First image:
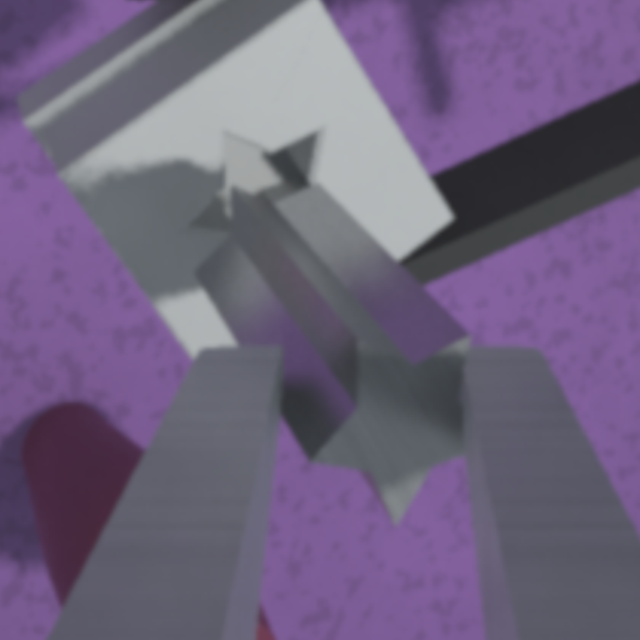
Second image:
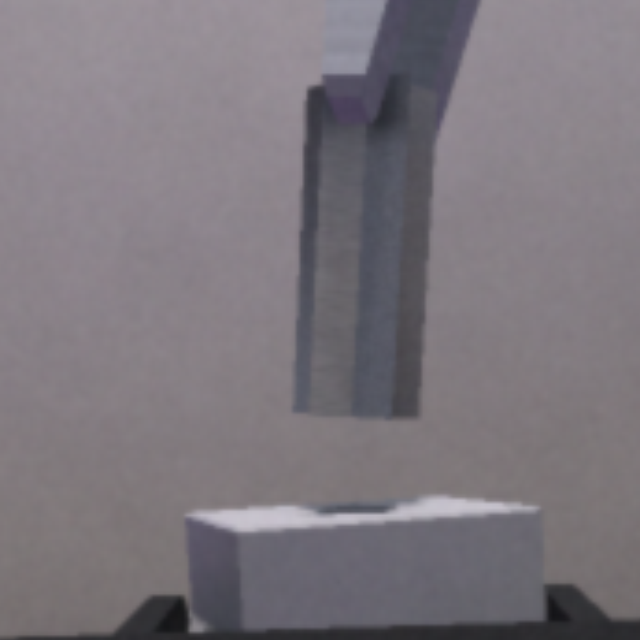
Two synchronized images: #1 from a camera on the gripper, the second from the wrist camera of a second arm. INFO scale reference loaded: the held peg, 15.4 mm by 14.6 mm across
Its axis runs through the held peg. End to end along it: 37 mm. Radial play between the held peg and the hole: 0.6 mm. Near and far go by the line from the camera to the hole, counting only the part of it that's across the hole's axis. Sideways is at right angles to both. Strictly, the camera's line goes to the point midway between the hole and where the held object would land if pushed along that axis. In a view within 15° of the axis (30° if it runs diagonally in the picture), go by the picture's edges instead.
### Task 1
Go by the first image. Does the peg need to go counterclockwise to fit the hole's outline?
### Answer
Yes
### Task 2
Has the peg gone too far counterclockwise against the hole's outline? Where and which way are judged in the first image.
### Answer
No
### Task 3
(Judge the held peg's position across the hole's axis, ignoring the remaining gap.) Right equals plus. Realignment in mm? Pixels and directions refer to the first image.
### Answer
2.5 mm
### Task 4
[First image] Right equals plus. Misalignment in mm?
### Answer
-2.5 mm
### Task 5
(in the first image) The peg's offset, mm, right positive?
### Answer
-2.5 mm
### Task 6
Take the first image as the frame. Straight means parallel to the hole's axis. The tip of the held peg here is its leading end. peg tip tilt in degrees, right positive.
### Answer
-3.5
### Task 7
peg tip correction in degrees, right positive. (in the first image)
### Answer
3.5
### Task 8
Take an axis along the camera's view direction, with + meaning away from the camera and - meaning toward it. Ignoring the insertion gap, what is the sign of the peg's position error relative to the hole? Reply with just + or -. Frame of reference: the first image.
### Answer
-
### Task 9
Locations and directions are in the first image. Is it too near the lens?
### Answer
Yes
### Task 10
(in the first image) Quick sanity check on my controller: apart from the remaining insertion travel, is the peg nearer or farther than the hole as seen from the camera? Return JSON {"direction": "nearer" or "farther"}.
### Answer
{"direction": "nearer"}
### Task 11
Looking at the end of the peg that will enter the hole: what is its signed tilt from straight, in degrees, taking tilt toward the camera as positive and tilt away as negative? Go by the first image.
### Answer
-5.0°
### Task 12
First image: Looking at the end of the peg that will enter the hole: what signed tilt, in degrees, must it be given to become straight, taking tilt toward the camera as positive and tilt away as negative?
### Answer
5.0°
